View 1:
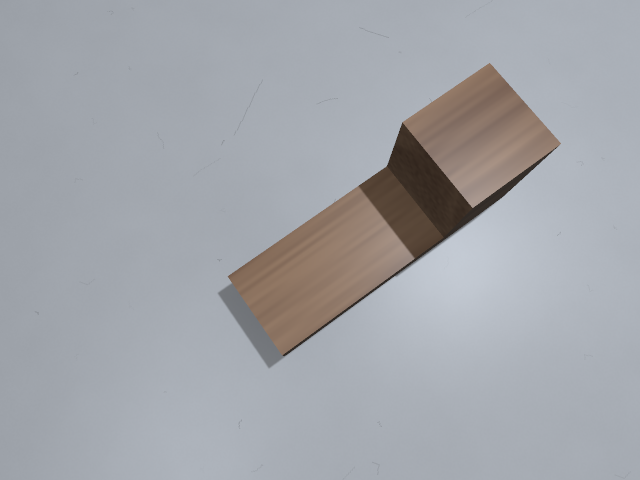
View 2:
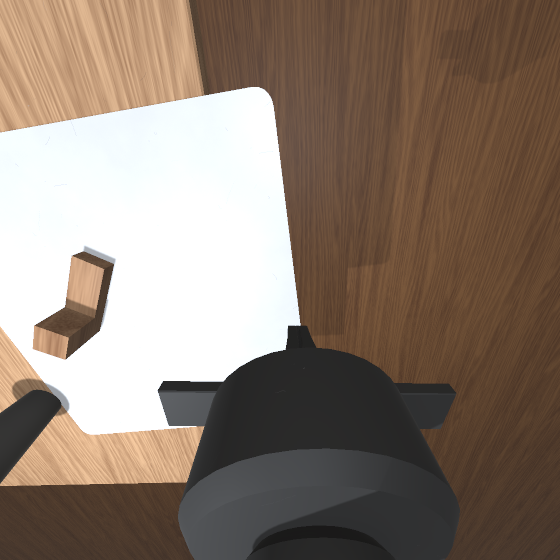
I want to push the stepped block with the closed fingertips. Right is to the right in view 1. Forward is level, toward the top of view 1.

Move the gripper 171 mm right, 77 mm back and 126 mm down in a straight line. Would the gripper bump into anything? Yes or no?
No
